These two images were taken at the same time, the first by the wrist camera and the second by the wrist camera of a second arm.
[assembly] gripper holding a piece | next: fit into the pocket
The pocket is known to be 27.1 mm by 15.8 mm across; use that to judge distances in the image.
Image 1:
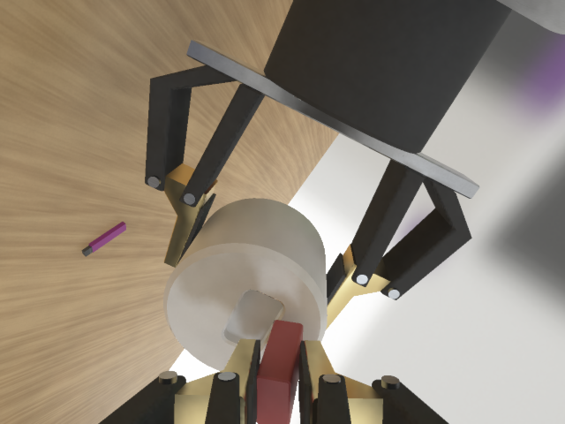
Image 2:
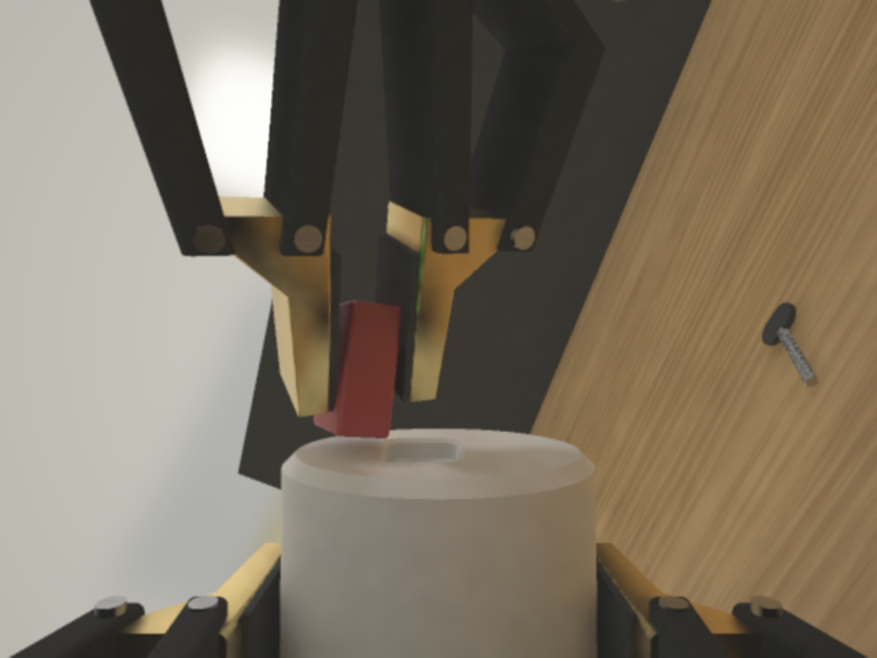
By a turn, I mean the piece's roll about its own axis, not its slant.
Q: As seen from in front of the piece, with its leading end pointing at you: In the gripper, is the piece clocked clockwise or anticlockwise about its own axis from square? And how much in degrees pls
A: 0°
